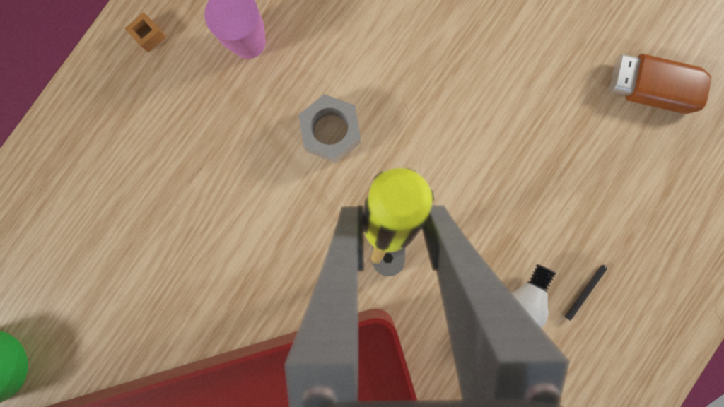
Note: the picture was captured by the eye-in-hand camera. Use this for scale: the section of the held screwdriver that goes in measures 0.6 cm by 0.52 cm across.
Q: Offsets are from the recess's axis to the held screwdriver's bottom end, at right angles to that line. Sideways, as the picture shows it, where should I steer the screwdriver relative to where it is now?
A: Further right
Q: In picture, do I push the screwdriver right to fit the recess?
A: Yes
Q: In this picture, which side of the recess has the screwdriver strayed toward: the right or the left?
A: It has strayed toward the left.
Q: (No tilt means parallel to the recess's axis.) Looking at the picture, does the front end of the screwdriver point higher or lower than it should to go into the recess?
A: lower
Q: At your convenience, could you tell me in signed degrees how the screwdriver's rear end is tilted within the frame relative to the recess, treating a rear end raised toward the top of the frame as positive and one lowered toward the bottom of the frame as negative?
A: +11.1°
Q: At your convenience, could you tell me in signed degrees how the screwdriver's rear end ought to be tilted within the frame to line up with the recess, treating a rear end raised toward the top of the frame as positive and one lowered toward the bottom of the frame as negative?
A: -11.1°
